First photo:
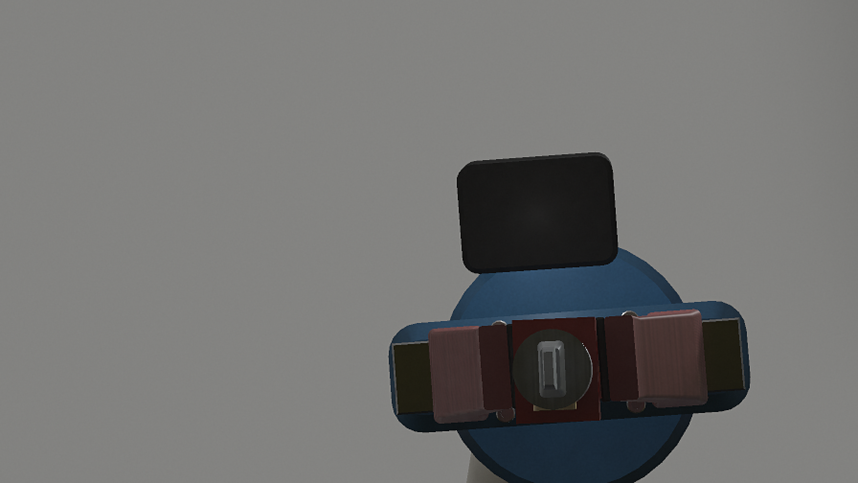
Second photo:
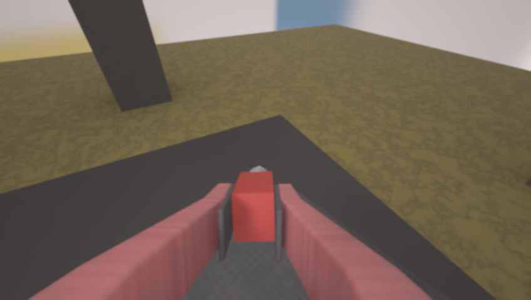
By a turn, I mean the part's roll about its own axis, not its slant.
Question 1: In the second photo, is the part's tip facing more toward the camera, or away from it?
away

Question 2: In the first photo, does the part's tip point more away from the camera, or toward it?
toward

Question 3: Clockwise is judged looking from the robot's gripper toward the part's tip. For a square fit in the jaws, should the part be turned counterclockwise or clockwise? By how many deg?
2° clockwise
